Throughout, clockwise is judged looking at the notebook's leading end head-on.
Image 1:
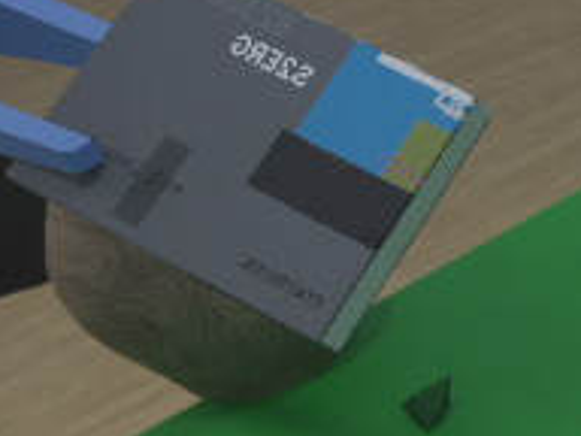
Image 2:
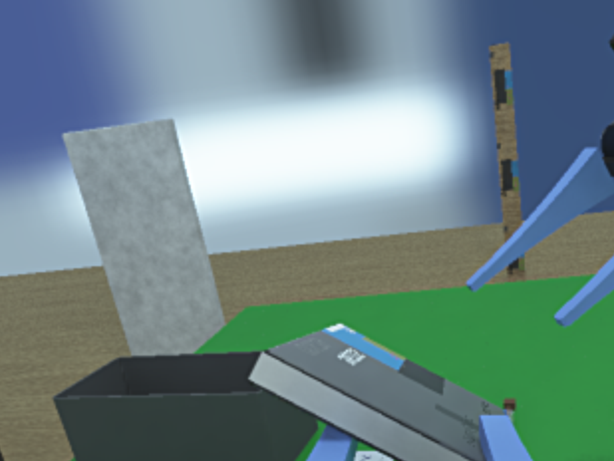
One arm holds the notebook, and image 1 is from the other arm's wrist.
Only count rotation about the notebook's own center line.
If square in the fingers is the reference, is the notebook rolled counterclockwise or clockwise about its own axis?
counterclockwise

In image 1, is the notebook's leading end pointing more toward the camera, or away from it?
toward

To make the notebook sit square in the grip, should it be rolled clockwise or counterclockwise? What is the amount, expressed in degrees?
28 degrees clockwise
